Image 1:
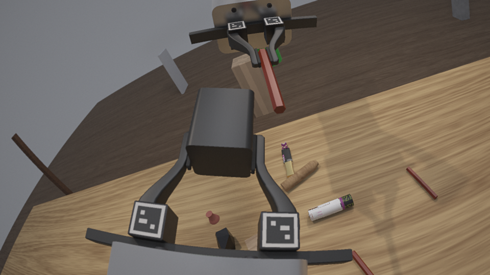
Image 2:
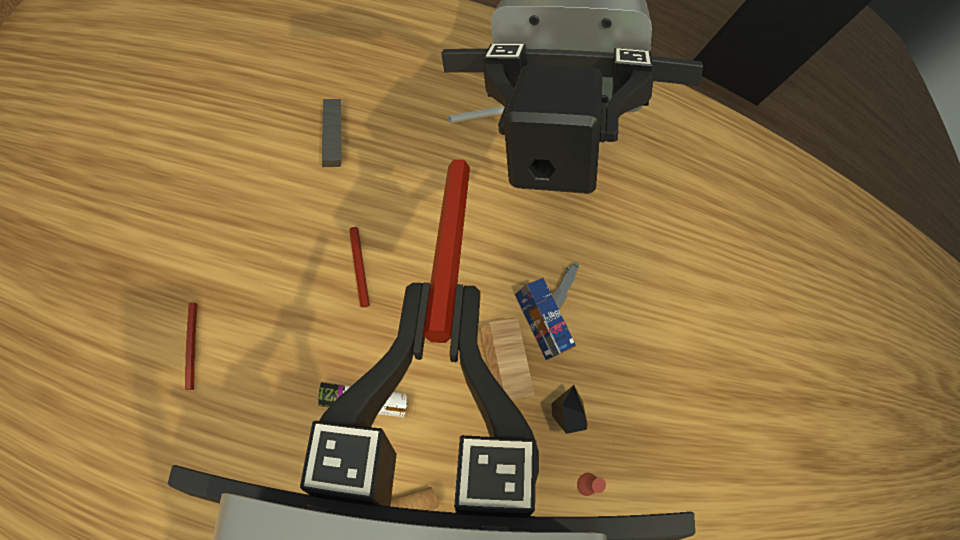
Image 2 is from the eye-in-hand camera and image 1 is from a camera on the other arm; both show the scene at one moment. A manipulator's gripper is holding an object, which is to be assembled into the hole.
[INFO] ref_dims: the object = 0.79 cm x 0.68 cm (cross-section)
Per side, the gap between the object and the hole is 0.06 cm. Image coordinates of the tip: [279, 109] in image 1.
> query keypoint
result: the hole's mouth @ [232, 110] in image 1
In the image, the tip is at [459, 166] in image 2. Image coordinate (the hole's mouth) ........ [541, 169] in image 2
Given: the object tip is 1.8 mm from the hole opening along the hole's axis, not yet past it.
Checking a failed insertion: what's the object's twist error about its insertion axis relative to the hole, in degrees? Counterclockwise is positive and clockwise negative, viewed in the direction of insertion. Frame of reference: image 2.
-7°
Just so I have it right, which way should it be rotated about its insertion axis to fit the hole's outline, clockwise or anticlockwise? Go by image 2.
Anticlockwise
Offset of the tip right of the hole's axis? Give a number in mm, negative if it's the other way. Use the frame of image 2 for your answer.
-28
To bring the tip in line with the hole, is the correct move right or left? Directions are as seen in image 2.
right
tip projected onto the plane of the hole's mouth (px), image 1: [279, 111]
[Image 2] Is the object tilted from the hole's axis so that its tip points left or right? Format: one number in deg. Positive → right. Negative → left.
-10
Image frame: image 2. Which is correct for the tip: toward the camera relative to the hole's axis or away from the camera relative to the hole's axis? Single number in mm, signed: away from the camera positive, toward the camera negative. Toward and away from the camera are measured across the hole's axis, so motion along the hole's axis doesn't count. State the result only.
9
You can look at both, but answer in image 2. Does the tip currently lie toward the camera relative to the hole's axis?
no
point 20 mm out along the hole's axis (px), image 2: [533, 207]
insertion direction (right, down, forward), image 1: [-0.05, 0.83, -0.56]
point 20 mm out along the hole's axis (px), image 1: [235, 87]
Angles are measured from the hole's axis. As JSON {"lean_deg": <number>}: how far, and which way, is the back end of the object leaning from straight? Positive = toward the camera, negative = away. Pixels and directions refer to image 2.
{"lean_deg": -2}
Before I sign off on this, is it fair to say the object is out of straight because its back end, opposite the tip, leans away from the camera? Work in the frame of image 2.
Yes
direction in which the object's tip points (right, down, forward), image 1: [0.11, 0.78, -0.62]
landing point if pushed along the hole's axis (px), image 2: [460, 163]
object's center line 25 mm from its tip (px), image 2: [452, 218]
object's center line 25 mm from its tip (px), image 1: [272, 84]
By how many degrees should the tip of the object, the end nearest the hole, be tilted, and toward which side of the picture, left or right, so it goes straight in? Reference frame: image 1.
9° to the left
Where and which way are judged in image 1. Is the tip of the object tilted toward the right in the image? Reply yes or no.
yes
